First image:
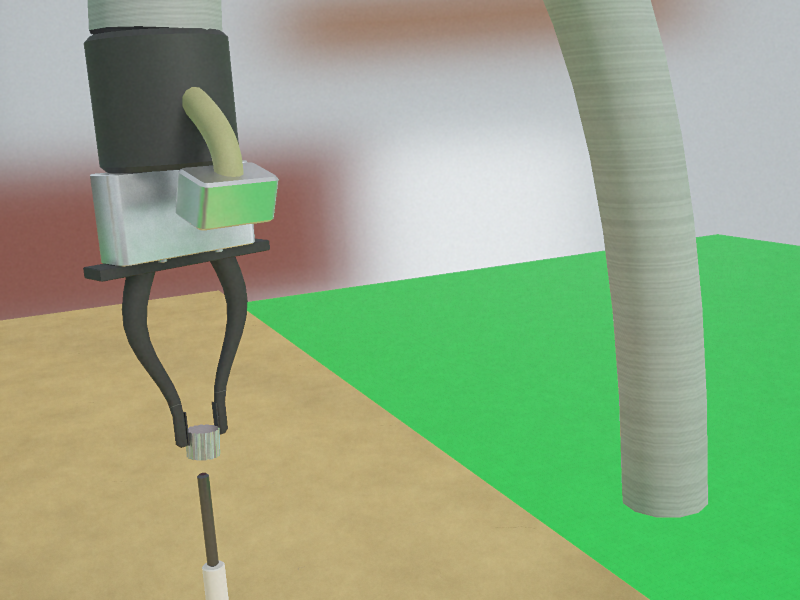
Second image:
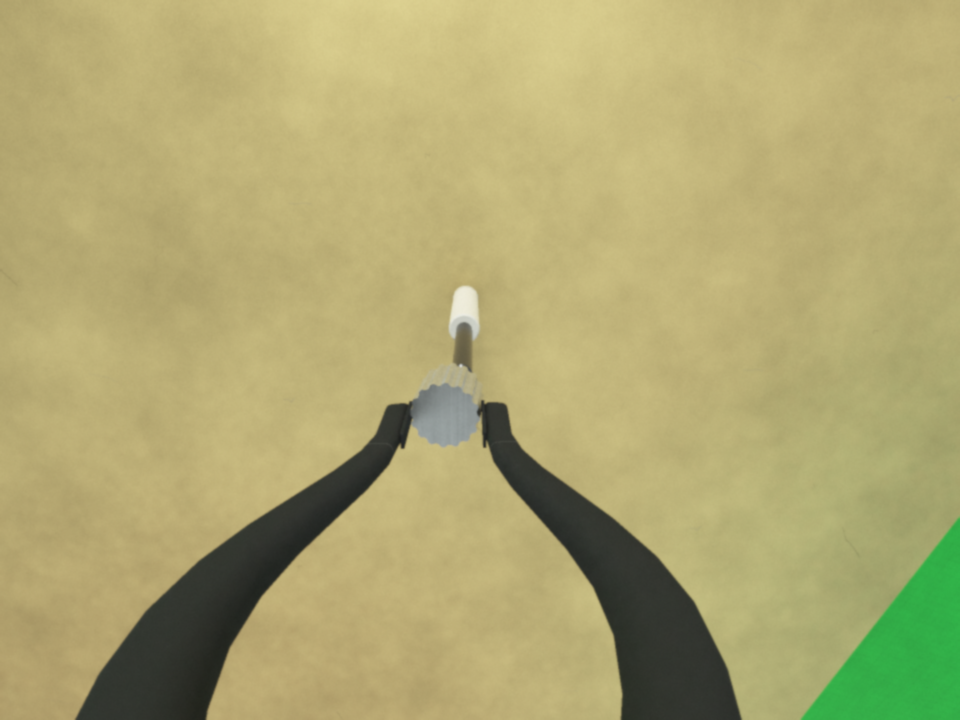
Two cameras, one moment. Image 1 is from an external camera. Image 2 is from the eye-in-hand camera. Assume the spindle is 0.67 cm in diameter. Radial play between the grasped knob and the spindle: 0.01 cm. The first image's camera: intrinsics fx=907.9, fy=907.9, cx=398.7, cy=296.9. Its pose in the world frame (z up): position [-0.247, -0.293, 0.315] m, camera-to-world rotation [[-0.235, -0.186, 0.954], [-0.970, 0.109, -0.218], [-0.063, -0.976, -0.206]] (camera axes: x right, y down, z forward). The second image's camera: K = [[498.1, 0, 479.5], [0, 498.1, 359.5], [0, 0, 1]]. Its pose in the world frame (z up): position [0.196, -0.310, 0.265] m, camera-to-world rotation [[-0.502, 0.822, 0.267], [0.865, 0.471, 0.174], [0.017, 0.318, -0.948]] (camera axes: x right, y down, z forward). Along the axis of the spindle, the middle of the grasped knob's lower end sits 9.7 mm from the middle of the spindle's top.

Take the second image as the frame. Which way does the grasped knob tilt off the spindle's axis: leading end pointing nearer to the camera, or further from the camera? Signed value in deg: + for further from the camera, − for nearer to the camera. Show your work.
Leading end at [451, 393]
10 mm back along its center line: [447, 407]
If it were straight, that would be at [450, 407]
The difference has a component of 0.6 px further from the camera
At about 3.38 px/mm, that's 0.6 / 3.38 = 0.2 mm
Its rear end leans asin(0.2 / 10) = 1° that way, so its leading end points nearer to the camera
Answer: -1
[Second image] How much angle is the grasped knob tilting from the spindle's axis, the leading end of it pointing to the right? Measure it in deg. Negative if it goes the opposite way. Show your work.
Leading end at [451, 393]
10 mm back along its center line: [447, 407]
If it were straight, that would be at [450, 407]
The difference has a component of 3.3 px to the left
At about 3.69 px/mm, that's 3.3 / 3.69 = 0.9 mm
Its rear end leans asin(0.9 / 10) = 5° that way, so its leading end points to the right
Answer: 5
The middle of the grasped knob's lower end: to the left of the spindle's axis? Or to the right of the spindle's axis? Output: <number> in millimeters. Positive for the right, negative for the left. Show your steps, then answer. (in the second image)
Leading end at [451, 393], spindle at [461, 376]
Gap along the axis ≈ 9.7 mm
Pushed straight on, it lands at [453, 381]
Its miss has a component of 8.3 px to the left
Scale that way ≈ 3.25 px/mm
Offset = 8.3 / 3.25 = 2.6 mm
Answer: -2.6
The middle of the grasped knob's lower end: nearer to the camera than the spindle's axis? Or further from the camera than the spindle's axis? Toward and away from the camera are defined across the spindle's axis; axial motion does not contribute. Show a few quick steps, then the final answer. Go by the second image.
The second image: leading end at [451, 393], spindle at [461, 376]
The first image: leading end at [203, 455], spindle at [202, 474]
Let g be the gap along the axis, d the offset away from the second image's camera, and s the offset to the right in the second image
s ≈ -2.6 mm
In the second image it looks 5.1 mm out along the axis: 0.35 g + 0.94 d + 0.02 s = 5.1
In the first image it looks 10.1 mm out along the axis: 0.93 g + 0.33 d - 0.15 s = 10.1
Solving: g = 9.8 mm, d = 1.8 mm
Answer: Further
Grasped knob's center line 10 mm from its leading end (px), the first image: [202, 438]
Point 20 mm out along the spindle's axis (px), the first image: [198, 440]
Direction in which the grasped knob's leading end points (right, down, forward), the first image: [0.00, 0.99, 0.14]
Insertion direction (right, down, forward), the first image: [0.06, 0.98, 0.21]
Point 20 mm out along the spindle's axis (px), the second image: [460, 401]
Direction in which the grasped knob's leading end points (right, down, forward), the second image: [0.07, -0.33, 0.94]
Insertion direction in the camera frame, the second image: [-0.02, -0.32, 0.95]
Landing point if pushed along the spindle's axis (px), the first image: [205, 471]
